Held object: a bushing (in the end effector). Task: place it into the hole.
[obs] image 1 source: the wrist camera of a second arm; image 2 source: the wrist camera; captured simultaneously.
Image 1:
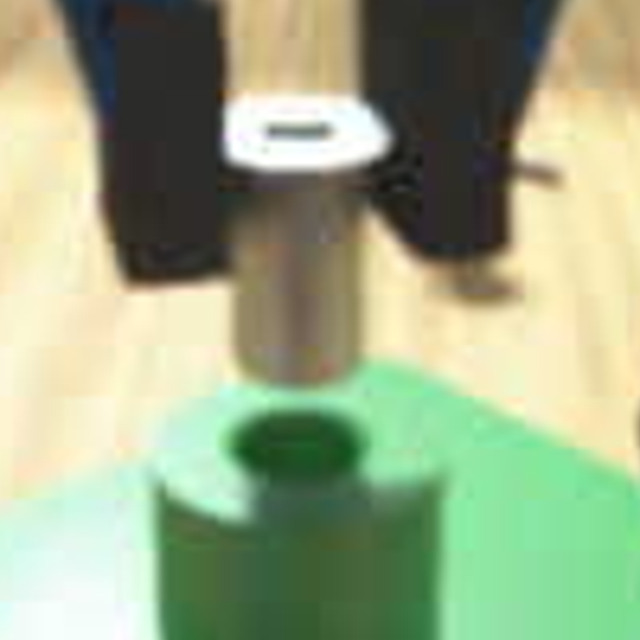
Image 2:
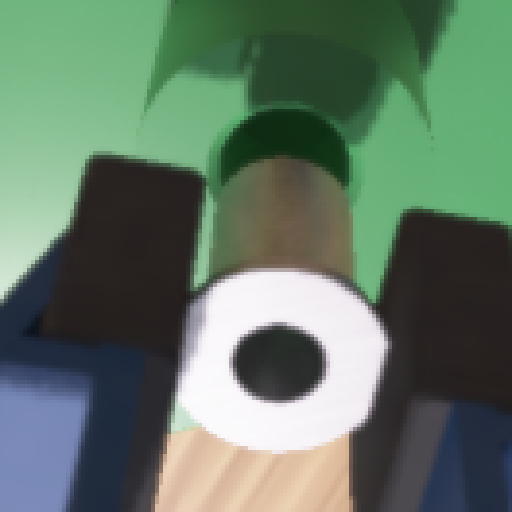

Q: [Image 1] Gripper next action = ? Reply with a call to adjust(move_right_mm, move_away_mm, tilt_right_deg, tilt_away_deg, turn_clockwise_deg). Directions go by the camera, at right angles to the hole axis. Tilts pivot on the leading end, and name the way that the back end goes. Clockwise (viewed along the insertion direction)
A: adjust(0.0, -0.1, 0, 0, 0)
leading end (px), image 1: x=298, y=361
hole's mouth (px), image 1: x=298, y=443
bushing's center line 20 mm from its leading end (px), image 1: x=298, y=147
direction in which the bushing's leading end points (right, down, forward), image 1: [0.00, 0.93, 0.37]
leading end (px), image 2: x=283, y=219
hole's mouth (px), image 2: x=284, y=173
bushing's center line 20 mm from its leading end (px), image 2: x=279, y=352
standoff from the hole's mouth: 0.008 m
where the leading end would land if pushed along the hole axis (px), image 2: x=284, y=174
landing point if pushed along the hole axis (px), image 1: x=298, y=442
